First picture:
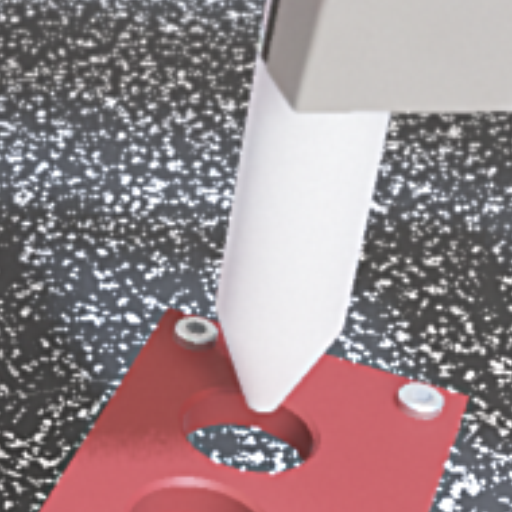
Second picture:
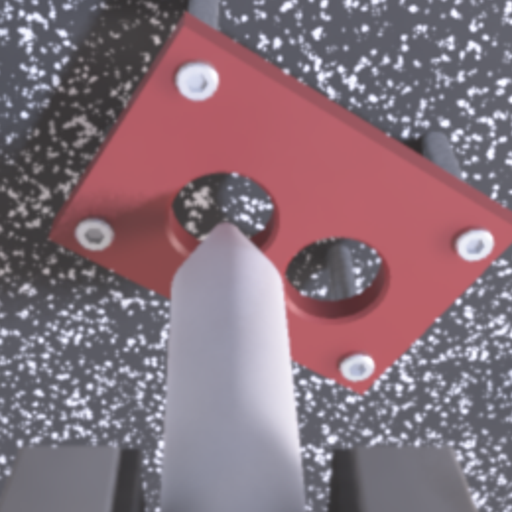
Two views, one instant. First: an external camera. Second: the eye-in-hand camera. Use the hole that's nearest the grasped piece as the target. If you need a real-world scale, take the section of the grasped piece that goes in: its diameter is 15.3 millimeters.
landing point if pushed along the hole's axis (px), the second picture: (225, 217)
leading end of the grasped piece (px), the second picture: (225, 233)
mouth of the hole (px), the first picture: (249, 427)
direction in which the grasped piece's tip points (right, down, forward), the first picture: [-0.03, 0.79, 0.61]
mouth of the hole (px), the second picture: (222, 221)

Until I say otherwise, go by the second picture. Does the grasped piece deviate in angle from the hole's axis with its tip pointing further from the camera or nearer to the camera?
nearer

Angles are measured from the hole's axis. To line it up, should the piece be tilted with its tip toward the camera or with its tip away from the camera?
Tilt it 2° with its tip away from the camera.

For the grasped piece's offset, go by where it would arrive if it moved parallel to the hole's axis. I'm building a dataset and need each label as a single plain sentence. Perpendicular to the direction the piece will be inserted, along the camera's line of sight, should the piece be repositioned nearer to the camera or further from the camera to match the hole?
It should be repositioned further from the camera.
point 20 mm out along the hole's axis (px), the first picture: (278, 294)

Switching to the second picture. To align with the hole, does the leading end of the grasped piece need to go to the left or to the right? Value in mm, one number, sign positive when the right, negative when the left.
-0.6
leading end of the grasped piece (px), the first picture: (261, 402)
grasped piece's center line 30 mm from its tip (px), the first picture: (301, 196)
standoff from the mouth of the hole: 4.4 mm
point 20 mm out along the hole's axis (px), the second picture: (220, 300)
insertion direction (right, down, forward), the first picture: [-0.06, 0.81, 0.59]
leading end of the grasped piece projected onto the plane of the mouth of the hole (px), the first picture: (255, 430)

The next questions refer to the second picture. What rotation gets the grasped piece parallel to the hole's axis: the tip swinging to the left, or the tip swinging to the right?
right

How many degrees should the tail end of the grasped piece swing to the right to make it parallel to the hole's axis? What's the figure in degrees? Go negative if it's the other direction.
-2
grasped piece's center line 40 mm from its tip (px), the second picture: (231, 436)
